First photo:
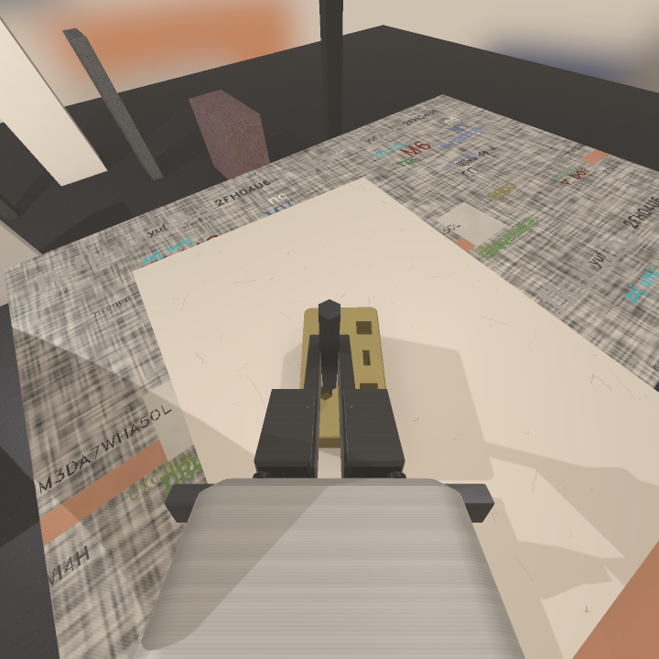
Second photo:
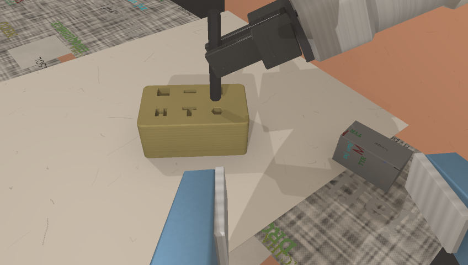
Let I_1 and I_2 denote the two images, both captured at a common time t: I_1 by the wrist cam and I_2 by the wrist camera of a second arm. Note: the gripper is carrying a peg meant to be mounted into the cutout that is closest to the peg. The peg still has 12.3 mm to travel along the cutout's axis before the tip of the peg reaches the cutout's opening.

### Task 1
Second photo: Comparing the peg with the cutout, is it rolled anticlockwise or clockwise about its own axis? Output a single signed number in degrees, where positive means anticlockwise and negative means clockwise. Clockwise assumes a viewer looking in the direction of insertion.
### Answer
0
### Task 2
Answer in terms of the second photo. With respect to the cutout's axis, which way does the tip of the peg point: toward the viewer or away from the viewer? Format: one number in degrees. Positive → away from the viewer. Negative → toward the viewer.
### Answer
-2
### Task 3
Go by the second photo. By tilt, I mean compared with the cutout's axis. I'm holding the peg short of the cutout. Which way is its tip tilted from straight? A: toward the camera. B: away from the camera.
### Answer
A
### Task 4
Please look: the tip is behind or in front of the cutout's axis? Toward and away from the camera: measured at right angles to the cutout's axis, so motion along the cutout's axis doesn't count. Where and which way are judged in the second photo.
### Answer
behind
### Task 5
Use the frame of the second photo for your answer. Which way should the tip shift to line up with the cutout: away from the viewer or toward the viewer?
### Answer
toward
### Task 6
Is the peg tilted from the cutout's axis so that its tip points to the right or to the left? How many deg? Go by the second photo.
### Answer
0°
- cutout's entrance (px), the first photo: (325, 392)
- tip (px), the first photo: (329, 384)
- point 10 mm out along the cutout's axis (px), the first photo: (324, 387)
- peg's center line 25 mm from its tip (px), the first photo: (329, 368)
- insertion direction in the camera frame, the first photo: [0.03, 0.53, 0.85]
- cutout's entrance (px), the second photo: (217, 110)
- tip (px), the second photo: (215, 98)
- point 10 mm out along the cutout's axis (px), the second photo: (217, 102)
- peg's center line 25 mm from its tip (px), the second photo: (215, 74)
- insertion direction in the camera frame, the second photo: [-0.03, 0.71, 0.71]
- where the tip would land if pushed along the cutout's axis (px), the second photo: (215, 108)
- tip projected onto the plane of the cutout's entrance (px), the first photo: (330, 390)
